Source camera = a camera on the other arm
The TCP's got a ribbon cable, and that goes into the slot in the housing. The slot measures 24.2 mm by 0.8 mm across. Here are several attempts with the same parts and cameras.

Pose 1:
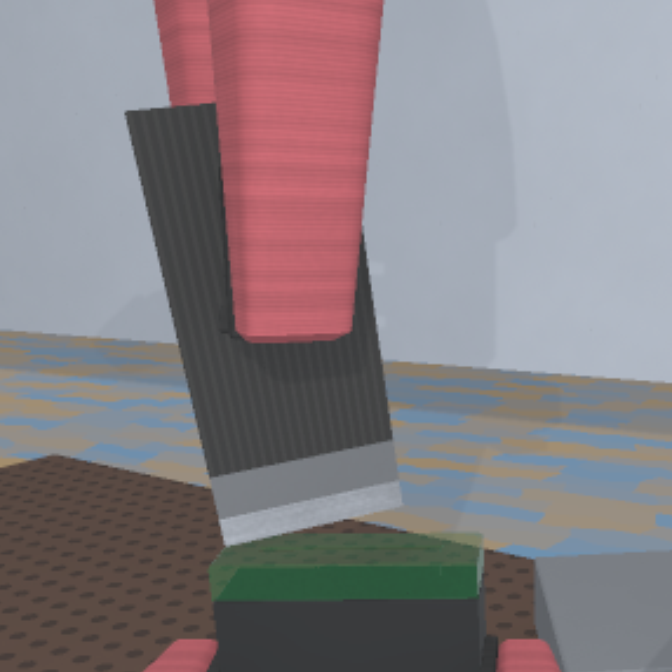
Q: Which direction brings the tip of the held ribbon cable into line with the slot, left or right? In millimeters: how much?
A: right, 4.3 mm
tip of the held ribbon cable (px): [316, 525]
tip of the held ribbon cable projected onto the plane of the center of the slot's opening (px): [318, 548]
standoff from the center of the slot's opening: 3.4 mm

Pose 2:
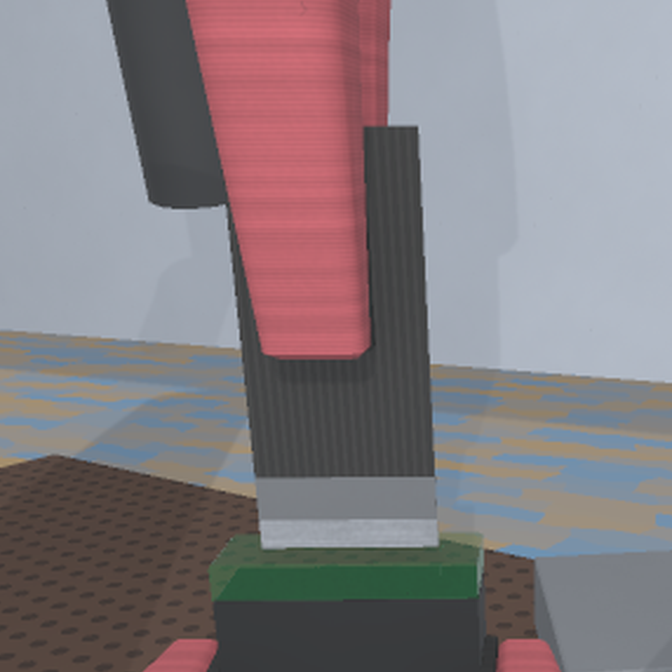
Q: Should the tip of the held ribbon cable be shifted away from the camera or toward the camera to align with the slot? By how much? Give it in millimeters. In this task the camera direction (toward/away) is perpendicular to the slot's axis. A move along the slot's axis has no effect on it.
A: 0.0 mm
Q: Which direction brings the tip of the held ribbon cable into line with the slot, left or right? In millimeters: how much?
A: 0.0 mm
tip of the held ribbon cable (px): [350, 546]
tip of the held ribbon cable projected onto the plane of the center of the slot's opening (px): [350, 547]
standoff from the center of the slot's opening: 0.2 mm

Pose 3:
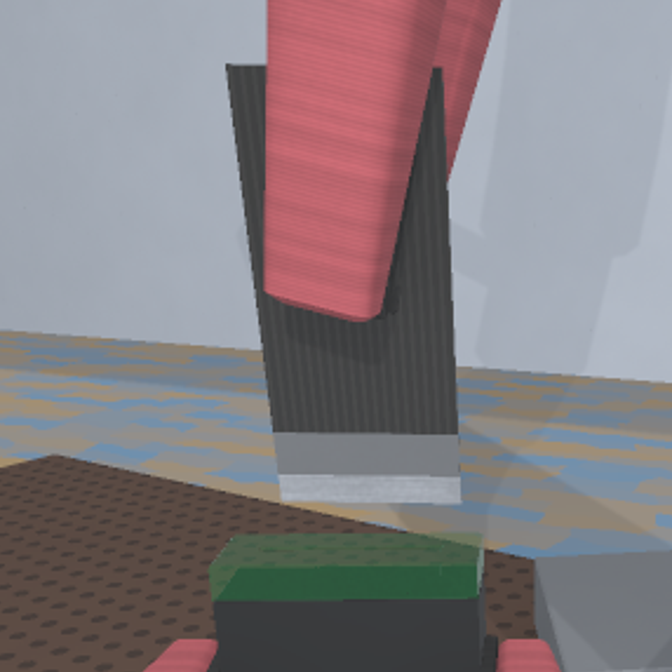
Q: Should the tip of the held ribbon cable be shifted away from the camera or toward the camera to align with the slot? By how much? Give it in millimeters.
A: away, 1.6 mm
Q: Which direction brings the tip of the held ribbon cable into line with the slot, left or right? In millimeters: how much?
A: left, 3.2 mm
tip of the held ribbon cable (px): [371, 501]
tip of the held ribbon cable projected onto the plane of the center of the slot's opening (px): [375, 550]
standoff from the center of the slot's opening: 6.9 mm

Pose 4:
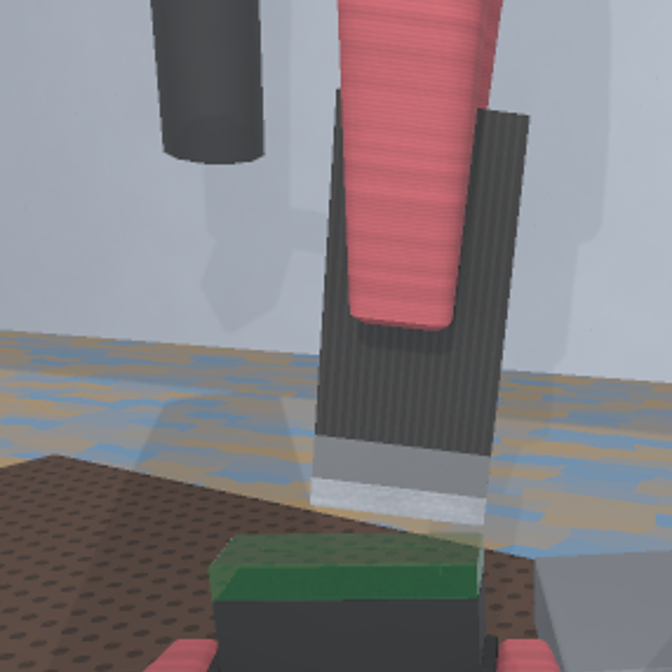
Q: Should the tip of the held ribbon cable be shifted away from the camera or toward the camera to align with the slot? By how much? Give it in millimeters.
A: toward, 2.2 mm
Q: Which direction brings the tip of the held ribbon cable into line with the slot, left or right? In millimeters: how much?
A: left, 6.5 mm
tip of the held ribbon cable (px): [397, 515]
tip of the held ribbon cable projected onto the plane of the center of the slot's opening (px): [398, 538]
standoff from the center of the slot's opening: 3.4 mm

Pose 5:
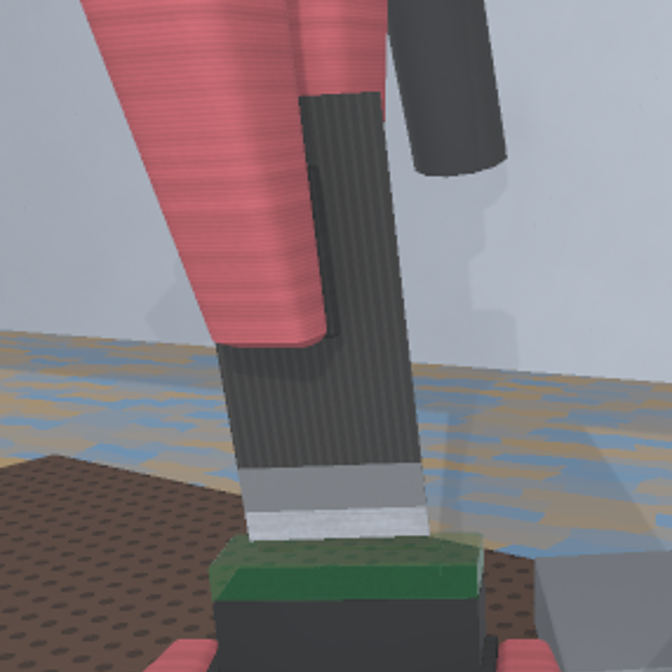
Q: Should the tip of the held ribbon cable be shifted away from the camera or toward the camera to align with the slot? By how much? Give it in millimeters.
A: away, 4.3 mm
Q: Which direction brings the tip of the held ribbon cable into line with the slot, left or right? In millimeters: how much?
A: right, 1.3 mm
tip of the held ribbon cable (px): [339, 537]
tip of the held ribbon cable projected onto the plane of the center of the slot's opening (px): [341, 560]
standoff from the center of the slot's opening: 3.3 mm

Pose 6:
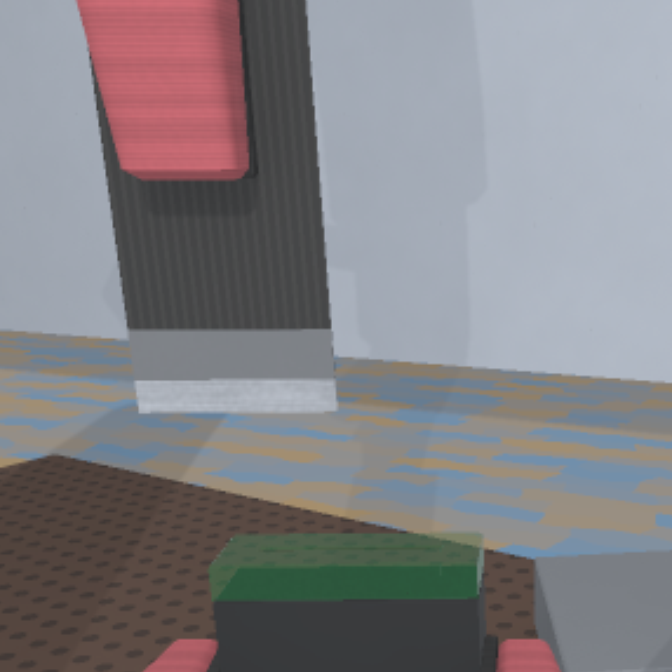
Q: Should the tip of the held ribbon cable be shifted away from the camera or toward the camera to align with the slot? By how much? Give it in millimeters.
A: away, 6.3 mm
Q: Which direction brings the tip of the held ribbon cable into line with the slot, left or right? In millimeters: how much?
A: right, 12.2 mm
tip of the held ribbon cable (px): [238, 411]
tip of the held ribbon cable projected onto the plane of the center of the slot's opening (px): [256, 575]
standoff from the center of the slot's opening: 21.6 mm

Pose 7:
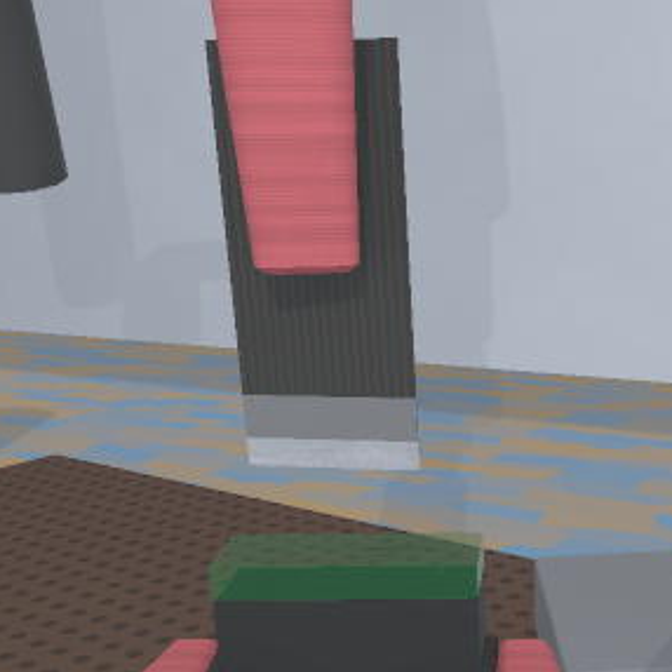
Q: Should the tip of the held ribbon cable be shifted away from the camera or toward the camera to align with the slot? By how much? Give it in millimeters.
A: toward, 5.0 mm
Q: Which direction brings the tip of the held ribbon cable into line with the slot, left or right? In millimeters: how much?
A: right, 1.3 mm
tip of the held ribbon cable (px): [334, 467]
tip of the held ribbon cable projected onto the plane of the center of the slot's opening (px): [340, 535]
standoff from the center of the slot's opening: 10.0 mm

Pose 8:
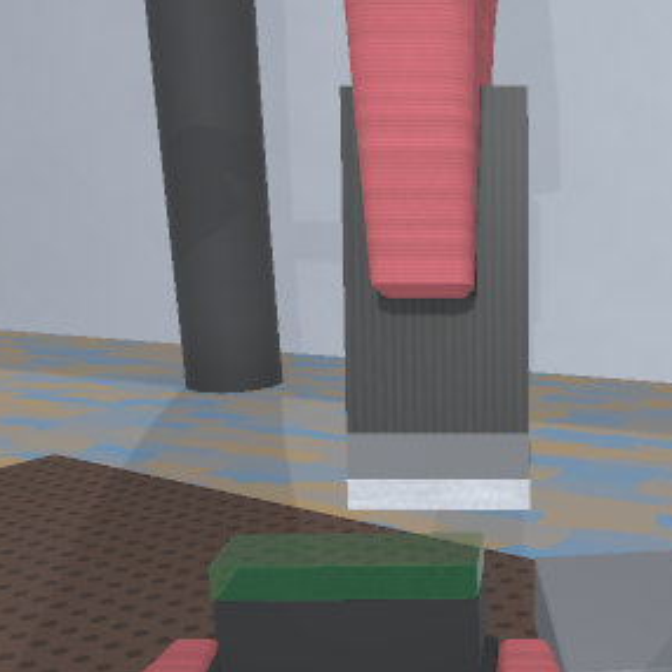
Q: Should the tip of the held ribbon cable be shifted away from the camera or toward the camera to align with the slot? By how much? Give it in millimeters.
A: away, 4.8 mm
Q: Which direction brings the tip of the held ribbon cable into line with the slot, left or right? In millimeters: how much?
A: left, 11.9 mm
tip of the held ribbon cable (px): [438, 509]
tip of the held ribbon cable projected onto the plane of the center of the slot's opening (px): [440, 554]
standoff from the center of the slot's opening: 6.5 mm
